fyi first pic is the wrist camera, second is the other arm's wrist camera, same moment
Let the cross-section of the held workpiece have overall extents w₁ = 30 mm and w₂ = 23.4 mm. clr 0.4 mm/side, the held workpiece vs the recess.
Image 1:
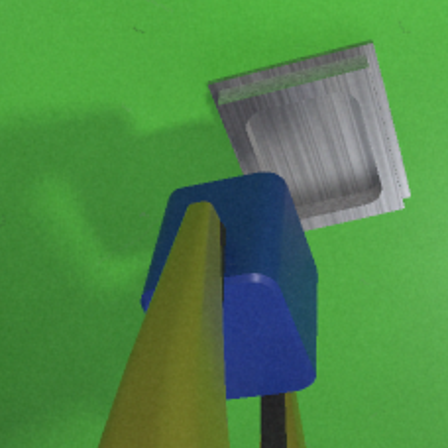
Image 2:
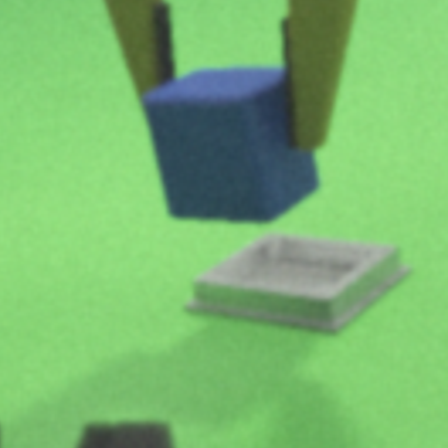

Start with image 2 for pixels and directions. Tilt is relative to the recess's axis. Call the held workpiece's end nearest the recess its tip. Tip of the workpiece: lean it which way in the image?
Left
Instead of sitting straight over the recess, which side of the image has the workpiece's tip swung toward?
Right
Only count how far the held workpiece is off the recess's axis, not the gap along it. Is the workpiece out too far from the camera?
No
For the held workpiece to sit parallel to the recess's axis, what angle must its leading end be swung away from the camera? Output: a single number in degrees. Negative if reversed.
-1
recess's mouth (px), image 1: [316, 160]
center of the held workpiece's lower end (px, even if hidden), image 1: [245, 237]
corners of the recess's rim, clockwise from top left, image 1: [240, 115], [355, 87], [385, 200], [282, 223]
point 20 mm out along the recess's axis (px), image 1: [320, 221]
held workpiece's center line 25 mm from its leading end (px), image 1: [232, 332]
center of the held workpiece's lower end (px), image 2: [245, 203]
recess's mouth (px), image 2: [296, 263]
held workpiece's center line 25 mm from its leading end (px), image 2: [222, 96]
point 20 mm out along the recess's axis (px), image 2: [285, 182]
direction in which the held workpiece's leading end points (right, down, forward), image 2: [0.18, 0.95, 0.27]
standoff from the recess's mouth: 20 mm
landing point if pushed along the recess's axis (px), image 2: [257, 288]
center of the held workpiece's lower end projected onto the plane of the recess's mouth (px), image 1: [248, 173]
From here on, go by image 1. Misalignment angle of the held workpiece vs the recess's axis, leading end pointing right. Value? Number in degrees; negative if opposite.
3
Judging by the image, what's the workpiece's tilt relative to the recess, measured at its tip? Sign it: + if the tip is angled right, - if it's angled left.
3°
